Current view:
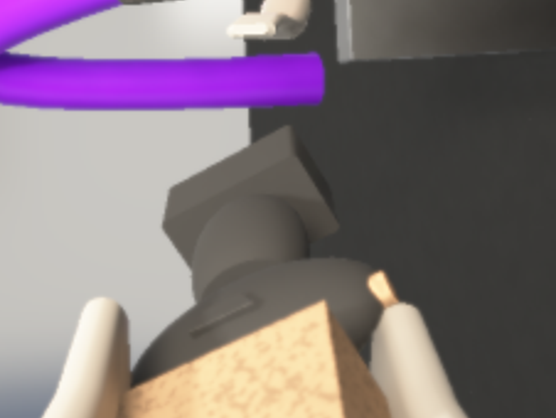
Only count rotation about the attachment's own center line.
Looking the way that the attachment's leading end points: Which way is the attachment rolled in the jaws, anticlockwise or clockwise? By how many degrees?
31° anticlockwise

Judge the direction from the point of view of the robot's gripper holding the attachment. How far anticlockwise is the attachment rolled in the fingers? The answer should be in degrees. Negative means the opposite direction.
31

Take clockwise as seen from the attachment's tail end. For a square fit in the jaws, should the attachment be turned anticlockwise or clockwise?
clockwise

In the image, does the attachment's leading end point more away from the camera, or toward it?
away

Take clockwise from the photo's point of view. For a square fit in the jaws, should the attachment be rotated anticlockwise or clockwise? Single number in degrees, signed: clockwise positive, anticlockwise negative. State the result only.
31
